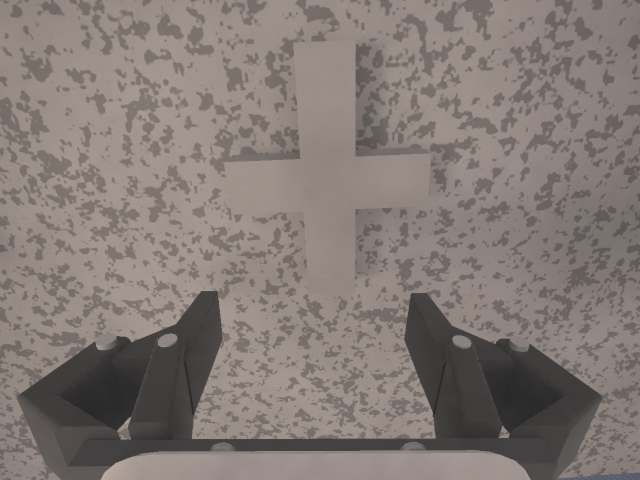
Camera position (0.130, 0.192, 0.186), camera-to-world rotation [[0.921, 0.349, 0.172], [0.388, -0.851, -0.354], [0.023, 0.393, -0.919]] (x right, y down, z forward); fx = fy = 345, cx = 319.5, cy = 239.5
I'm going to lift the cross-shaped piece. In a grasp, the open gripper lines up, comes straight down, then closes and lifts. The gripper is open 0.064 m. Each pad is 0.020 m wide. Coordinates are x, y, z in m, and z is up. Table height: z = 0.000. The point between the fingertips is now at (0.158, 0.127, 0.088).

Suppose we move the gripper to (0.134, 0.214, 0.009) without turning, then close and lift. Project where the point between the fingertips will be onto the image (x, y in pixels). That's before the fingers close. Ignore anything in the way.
(338, 45)

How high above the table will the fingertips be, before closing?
0.009 m

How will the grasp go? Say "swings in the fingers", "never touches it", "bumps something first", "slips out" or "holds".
holds
